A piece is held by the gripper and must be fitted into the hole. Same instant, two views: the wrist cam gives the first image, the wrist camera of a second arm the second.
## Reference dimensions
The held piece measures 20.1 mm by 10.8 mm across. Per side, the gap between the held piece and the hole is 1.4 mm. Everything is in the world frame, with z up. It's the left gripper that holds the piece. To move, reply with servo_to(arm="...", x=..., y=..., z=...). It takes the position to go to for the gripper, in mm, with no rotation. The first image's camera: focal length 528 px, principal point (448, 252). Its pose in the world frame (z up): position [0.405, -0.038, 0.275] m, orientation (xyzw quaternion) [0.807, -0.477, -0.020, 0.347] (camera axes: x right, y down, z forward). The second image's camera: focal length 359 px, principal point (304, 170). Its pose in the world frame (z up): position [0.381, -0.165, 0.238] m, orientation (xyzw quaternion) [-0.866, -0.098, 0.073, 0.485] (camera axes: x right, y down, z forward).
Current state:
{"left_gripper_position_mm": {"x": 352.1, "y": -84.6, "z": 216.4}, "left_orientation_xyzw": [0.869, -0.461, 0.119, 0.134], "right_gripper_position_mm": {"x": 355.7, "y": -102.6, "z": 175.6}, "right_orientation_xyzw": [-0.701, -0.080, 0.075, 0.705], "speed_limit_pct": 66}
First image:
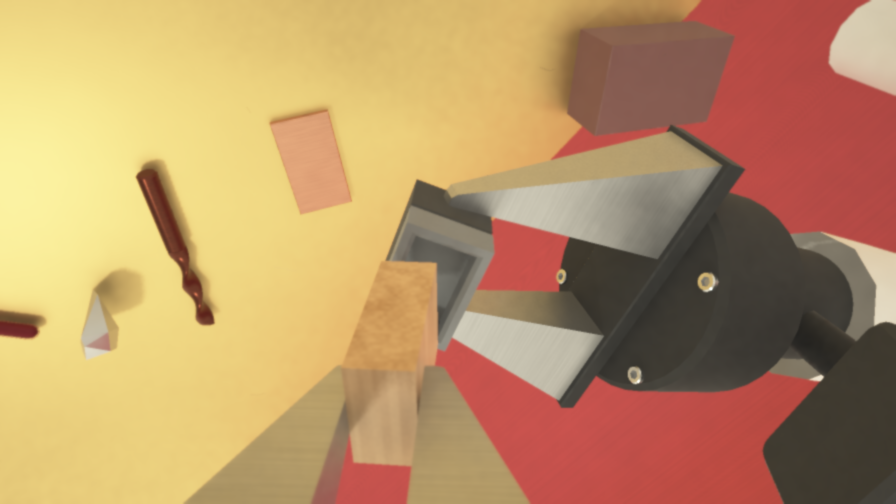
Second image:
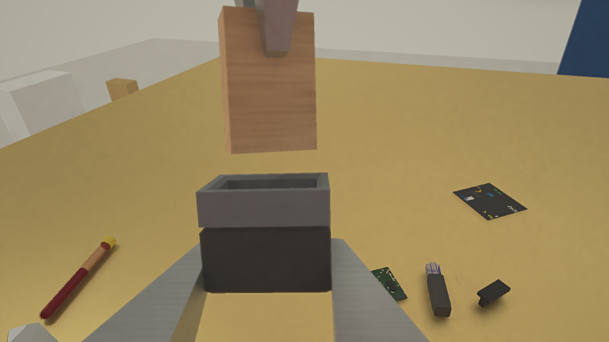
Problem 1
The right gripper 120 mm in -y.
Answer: servo_to(arm="right", x=355.7, y=-222.6, z=175.6)
